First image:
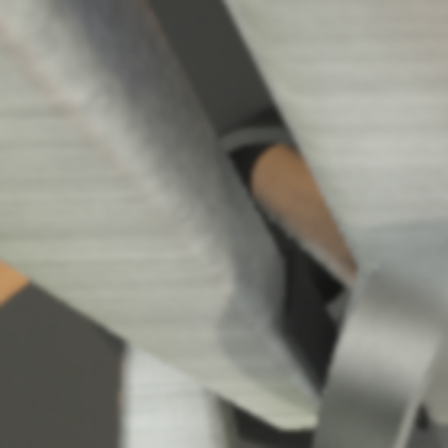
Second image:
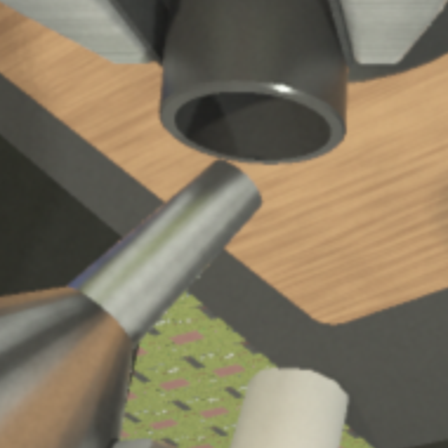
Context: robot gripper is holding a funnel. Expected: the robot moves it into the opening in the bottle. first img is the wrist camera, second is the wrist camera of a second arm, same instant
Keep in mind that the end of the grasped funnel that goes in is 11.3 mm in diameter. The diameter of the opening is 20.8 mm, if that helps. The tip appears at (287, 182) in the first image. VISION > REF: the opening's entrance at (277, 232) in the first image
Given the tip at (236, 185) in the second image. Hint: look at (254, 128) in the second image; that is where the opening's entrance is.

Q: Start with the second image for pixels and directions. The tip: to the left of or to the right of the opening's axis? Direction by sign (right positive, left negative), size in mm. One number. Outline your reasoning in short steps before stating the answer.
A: Tip at (236, 185), opening at (254, 128)
Gap along the axis ≈ 5.7 mm
Pushed straight in, it lands at (239, 147)
Its miss has a component of 13.5 px left
Scale that way ≈ 7.42 px/mm
Offset = 13.5 / 7.42 = 1.8 mm
Answer: -1.8
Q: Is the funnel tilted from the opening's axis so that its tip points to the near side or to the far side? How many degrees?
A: 11 deg to the far side
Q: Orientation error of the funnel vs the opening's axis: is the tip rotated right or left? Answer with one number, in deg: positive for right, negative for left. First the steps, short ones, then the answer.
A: Tip at (236, 185)
30 mm back along its center line: (80, 337)
If it were straight, that would be at (222, 398)
The difference has a component of 144.5 px left
At about 8.18 px/mm, that's 144.5 / 8.18 = 17.7 mm
Its tail end leans asin(17.7 / 30) = 36° that way, so its tip points right
Answer: 36
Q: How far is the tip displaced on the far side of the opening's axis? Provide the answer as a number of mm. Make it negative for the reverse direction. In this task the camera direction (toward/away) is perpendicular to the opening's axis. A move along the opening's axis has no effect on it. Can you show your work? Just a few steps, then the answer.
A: The second image: tip at (236, 185), opening at (254, 128)
The first image: tip at (287, 182), opening at (277, 232)
Let g be the gap along the axis, d the offset away from the second image's camera, and s the offset to the right in the second image
s ≈ -1.8 mm
In the second image it looks 8.0 mm out along the axis: 0.9 g + 0.43 d = 8.0
In the first image it looks -4.9 mm out along the axis: 0.21 g - 0.72 d + 0.66 s = -4.9
Solving: g = 5.6 mm, d = 6.8 mm
Answer: 6.8
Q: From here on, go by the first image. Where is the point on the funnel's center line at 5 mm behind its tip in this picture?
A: (307, 197)
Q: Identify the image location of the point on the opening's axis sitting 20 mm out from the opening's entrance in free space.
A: (249, 257)
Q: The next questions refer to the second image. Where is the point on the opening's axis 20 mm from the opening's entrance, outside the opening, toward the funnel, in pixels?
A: (245, 269)
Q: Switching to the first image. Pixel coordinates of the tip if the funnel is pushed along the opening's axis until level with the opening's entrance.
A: (293, 177)
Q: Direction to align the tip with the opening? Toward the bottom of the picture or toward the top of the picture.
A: down
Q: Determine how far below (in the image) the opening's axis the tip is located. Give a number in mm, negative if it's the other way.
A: -6.3
